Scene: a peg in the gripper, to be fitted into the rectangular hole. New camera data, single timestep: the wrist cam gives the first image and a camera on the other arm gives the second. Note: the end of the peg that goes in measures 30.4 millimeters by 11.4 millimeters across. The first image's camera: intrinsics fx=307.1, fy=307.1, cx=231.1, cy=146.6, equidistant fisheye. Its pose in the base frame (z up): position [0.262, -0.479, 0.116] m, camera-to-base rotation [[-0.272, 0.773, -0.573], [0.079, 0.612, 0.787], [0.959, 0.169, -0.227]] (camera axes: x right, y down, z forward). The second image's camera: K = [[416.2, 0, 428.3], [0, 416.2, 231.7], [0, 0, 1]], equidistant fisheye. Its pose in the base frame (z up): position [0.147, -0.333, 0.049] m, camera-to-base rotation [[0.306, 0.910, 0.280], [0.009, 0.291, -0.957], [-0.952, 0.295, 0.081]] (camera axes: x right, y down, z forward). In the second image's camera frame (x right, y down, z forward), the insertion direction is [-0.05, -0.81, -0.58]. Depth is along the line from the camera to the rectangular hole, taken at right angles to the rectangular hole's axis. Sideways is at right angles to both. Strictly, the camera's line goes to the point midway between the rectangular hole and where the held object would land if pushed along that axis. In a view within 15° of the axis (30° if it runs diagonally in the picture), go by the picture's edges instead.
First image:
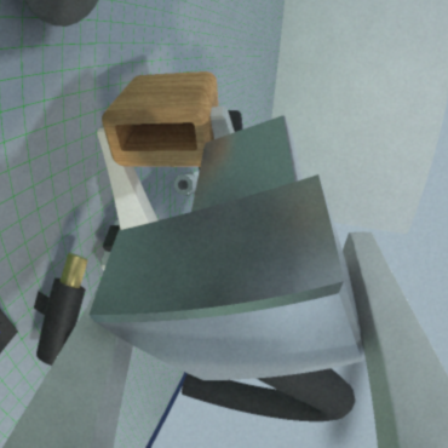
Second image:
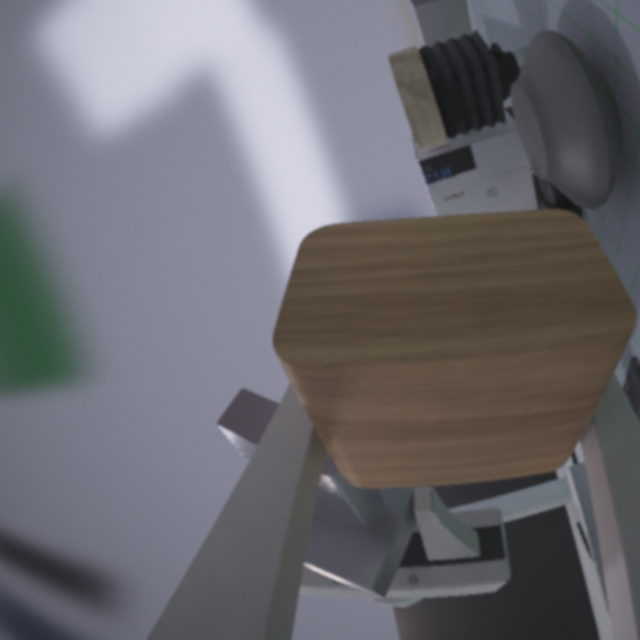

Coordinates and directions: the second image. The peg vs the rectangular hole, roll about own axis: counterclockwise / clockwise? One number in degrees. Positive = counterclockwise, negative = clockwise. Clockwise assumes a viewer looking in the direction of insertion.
22
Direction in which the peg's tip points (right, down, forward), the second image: [-0.05, -0.82, -0.57]
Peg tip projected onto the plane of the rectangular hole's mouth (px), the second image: [276, 422]
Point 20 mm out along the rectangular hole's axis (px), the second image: [449, 456]
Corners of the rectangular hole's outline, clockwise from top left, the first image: [114, 124], [194, 122], [197, 150], [121, 151]
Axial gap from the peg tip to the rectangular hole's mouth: 3 mm
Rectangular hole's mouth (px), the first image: [155, 137]
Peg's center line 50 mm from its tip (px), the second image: [335, 505]
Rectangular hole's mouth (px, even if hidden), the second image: [448, 416]

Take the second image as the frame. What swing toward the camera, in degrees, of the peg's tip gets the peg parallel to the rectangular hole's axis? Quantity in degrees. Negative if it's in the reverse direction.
1

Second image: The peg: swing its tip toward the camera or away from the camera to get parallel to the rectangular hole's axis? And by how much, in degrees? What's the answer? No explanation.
Toward, 1 degree
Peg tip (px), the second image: [281, 429]

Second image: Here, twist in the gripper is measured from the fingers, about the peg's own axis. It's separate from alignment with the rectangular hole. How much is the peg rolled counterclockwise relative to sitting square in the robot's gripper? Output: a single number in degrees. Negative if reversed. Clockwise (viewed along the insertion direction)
22
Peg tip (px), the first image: [249, 142]
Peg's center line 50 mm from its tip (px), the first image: [248, 262]
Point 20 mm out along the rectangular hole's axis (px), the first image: [140, 170]
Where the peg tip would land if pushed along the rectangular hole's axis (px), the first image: [249, 137]

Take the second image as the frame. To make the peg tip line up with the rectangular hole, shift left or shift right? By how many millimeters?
Right, 33 mm

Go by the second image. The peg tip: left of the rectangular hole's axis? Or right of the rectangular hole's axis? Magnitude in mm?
Left, 33 mm

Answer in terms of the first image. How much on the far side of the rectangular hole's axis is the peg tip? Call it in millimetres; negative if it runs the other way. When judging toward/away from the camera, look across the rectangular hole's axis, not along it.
-10
